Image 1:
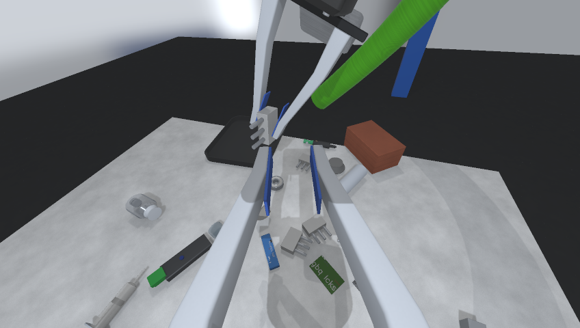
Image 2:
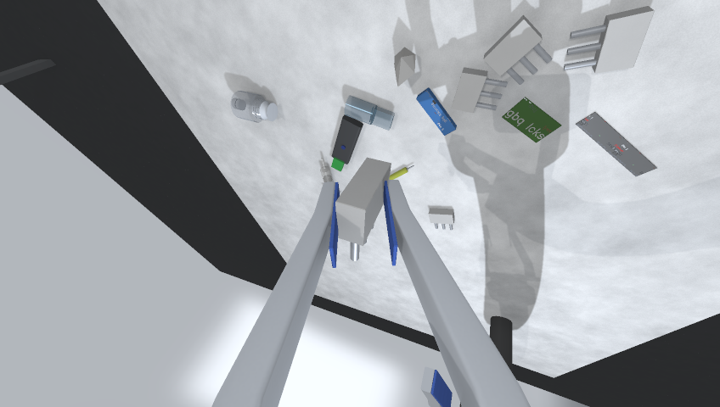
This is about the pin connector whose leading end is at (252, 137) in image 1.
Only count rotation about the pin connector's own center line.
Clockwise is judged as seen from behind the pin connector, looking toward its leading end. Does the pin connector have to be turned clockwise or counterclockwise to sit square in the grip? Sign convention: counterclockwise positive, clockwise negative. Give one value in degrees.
22
